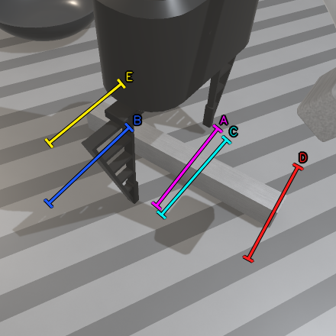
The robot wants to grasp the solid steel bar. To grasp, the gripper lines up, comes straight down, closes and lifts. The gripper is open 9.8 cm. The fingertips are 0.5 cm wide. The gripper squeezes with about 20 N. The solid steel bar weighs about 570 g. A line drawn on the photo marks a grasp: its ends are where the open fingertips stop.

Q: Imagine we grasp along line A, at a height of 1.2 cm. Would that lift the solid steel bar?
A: Yes
